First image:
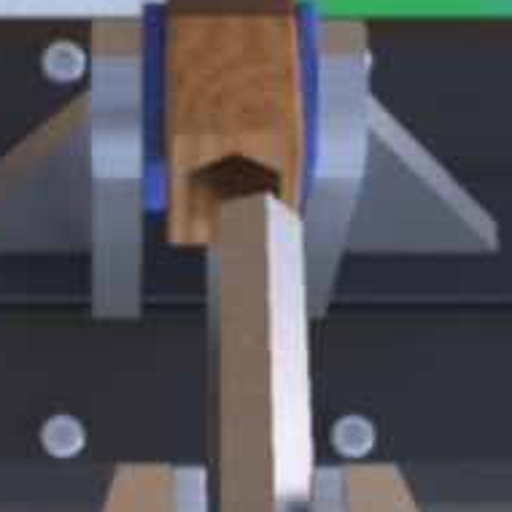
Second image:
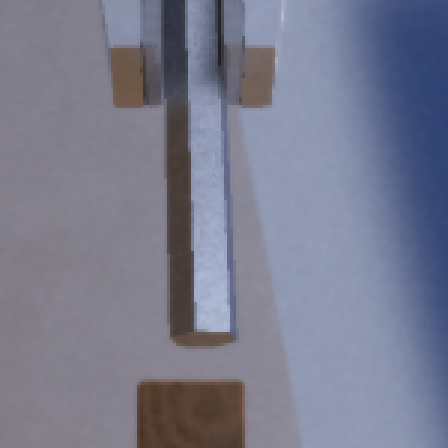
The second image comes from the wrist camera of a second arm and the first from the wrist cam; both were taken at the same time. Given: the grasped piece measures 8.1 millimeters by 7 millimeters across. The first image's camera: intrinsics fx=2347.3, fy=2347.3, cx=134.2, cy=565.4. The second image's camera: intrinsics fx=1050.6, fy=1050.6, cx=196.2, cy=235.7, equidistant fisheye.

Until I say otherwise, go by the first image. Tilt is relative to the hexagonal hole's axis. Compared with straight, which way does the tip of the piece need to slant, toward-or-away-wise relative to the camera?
Toward the camera
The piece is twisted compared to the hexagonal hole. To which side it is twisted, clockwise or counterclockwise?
Clockwise
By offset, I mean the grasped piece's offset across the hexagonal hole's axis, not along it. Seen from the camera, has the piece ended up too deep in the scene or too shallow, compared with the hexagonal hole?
Too shallow
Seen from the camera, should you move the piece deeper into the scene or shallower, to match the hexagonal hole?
Deeper
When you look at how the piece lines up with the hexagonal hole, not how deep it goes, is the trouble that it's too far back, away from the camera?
No
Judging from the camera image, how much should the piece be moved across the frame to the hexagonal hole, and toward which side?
2 mm toward the left
